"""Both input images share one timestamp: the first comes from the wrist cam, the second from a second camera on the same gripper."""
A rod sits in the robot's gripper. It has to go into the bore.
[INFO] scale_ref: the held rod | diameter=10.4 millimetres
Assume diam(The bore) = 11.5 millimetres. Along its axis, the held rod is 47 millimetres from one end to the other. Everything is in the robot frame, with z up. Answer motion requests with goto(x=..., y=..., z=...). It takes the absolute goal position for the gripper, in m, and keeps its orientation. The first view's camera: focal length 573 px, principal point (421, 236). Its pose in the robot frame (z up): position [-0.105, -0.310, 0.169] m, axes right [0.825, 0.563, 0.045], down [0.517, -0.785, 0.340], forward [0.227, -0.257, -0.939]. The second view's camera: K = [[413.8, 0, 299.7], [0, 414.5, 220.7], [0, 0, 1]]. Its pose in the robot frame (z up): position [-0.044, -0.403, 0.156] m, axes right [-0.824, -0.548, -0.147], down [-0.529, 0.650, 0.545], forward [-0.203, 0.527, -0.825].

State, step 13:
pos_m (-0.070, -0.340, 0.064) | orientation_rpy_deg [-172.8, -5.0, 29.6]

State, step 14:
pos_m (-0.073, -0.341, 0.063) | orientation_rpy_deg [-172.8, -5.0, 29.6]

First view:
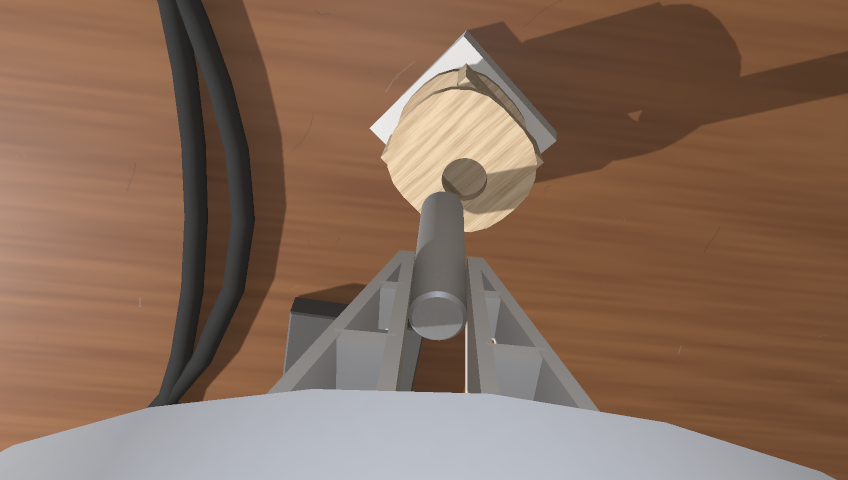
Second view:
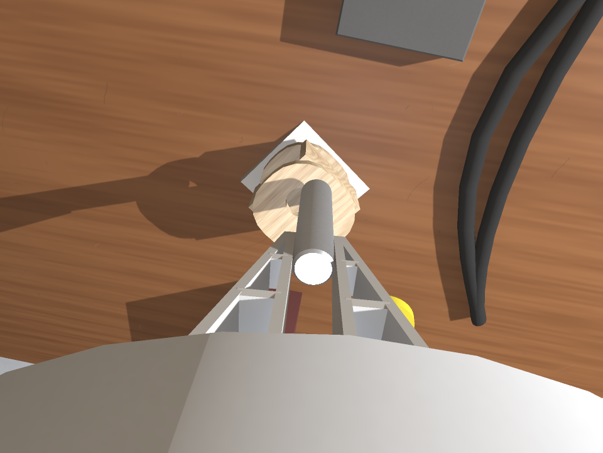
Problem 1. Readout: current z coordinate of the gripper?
0.063 m
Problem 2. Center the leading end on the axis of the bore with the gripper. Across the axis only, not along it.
goto(x=-0.072, y=-0.333, z=0.064)
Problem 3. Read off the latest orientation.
[-172.8, -5.0, 29.6]
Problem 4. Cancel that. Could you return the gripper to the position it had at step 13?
goto(x=-0.070, y=-0.340, z=0.064)
